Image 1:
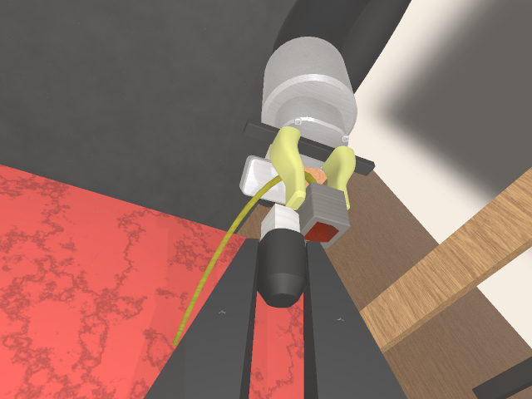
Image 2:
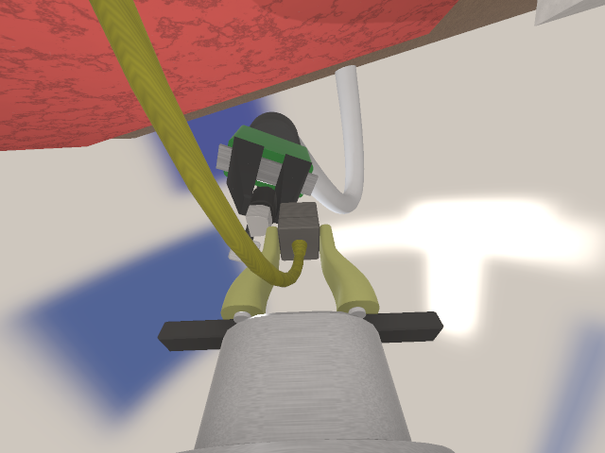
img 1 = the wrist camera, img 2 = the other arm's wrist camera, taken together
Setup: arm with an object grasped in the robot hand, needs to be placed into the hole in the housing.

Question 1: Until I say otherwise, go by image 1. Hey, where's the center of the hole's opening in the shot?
(321, 233)
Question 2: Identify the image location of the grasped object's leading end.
(280, 216)
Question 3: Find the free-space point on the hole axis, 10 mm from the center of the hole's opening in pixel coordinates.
(323, 250)
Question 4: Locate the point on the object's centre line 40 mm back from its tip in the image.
(282, 297)
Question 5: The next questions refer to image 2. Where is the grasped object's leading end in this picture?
(258, 226)
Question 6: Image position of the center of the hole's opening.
(298, 218)
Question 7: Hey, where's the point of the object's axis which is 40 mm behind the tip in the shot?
(266, 196)
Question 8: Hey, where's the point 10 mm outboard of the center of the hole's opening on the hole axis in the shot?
(298, 209)
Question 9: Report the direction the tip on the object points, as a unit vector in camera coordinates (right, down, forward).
[0.02, 0.60, -0.80]
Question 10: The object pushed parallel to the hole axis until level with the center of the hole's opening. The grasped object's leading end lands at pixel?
(258, 228)
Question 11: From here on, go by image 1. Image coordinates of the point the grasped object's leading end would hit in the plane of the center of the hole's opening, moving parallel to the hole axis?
(280, 213)
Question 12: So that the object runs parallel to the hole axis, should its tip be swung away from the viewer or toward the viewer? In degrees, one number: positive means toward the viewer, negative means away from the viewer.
1
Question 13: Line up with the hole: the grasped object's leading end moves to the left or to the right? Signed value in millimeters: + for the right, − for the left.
19.5
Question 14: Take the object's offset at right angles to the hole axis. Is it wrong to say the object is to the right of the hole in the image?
Yes
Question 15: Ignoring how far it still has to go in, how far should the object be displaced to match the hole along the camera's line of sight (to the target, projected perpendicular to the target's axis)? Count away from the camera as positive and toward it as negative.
+18.1 mm
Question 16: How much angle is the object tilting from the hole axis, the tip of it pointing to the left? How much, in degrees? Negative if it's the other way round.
1
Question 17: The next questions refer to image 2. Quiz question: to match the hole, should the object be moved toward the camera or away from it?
Toward it
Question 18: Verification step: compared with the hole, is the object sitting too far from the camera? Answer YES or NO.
YES
